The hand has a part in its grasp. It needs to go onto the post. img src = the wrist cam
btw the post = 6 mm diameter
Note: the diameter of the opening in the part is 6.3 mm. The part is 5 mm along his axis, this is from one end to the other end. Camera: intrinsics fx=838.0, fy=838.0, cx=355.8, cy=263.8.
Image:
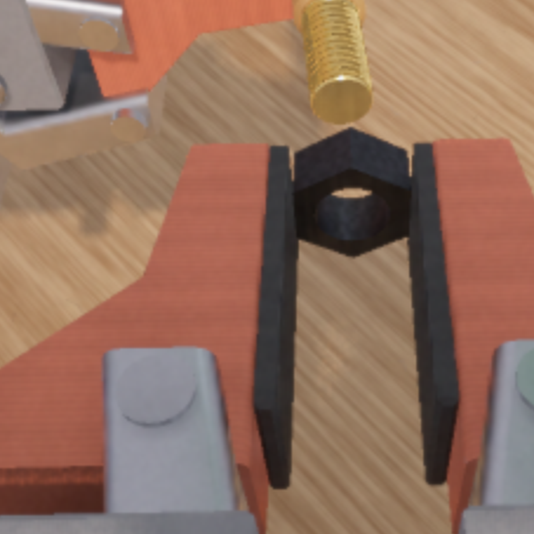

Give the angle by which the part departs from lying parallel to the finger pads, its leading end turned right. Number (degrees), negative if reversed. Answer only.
0
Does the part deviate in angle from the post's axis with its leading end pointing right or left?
Right
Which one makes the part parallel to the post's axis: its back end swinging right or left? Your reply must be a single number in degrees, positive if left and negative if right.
-5
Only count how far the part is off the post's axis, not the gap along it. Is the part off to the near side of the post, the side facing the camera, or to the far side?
far
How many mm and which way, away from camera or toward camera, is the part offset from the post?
1.1 mm away from the camera.
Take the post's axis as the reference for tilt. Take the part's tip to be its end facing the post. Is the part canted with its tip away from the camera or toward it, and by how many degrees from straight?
Tip away from the camera, 3°
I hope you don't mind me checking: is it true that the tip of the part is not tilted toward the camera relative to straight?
Yes
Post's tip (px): (342, 102)
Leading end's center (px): (351, 172)
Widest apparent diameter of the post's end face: 64 px
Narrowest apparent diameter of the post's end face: 47 px
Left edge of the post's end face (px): (310, 107)
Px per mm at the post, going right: 10.9
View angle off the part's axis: 45°
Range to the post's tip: 7.8 cm
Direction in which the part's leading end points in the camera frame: [-0.02, -0.77, 0.63]
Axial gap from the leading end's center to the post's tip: 7.7 mm
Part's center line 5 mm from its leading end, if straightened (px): (357, 216)
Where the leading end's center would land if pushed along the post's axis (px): (342, 111)
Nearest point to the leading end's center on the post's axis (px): (350, 163)
